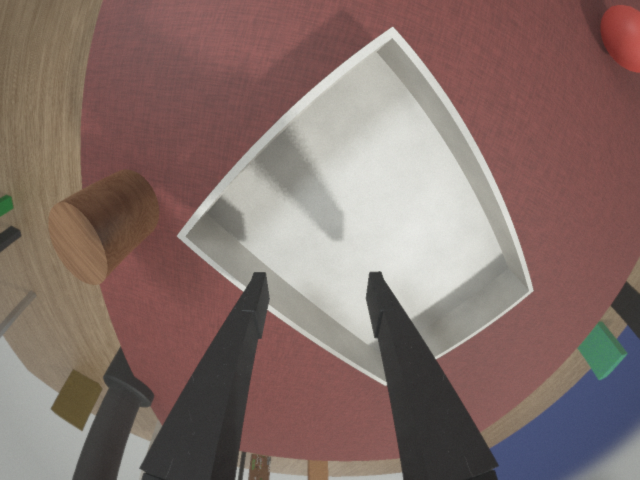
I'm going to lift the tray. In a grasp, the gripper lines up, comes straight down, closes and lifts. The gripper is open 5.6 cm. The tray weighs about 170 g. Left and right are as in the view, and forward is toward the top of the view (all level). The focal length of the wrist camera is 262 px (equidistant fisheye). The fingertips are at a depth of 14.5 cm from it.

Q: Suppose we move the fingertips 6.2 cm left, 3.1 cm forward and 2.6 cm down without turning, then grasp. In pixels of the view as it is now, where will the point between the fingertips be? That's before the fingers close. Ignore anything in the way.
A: (217, 218)

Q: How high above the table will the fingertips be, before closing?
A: 1.3 cm

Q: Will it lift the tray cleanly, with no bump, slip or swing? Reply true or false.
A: true

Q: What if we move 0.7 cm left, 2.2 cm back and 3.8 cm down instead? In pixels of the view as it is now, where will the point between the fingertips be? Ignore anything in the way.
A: (308, 277)

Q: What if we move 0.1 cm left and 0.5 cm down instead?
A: (316, 280)
